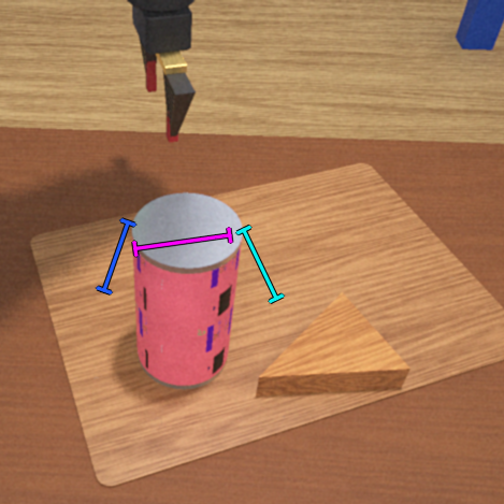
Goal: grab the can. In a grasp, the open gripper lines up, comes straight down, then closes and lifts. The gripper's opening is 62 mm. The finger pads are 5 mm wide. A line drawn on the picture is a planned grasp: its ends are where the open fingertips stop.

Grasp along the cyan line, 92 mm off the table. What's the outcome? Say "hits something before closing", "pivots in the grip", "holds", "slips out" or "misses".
misses
